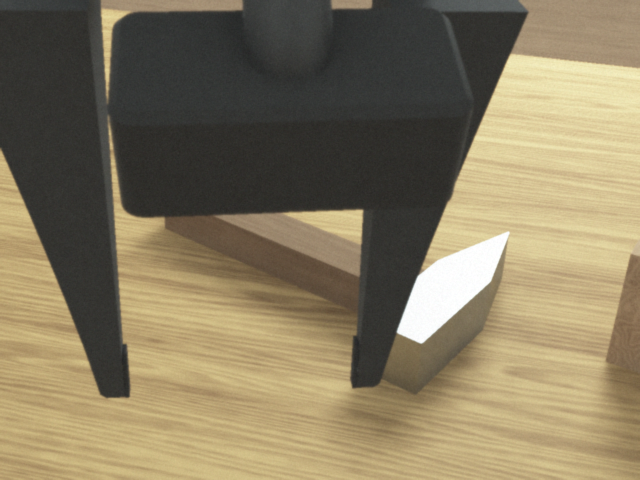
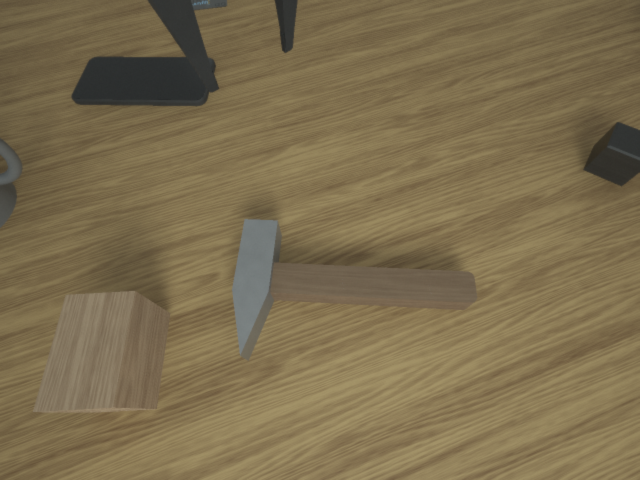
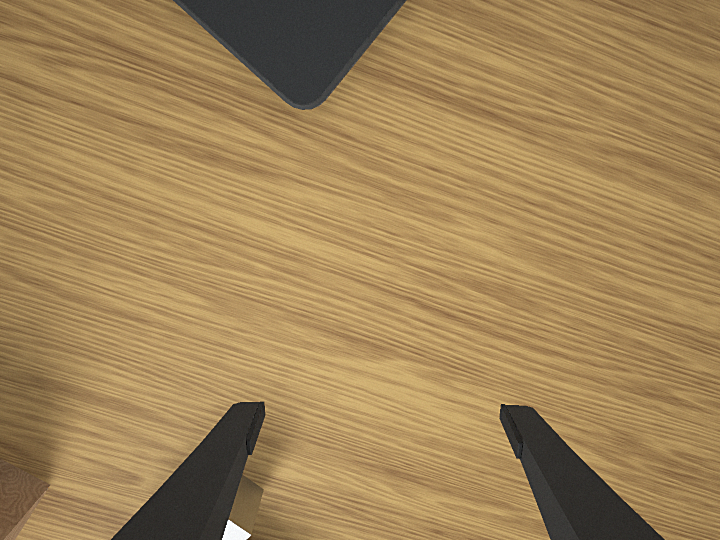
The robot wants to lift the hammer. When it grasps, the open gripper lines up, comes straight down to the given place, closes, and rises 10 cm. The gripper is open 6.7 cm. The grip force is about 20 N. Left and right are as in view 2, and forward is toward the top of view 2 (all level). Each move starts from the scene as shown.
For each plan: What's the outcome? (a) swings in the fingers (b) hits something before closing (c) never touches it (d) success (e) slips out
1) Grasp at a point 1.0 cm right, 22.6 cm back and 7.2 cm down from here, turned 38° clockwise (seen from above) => e
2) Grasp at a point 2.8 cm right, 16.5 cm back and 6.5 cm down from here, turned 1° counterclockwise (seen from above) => b
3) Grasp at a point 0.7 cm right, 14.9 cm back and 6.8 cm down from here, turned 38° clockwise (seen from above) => d
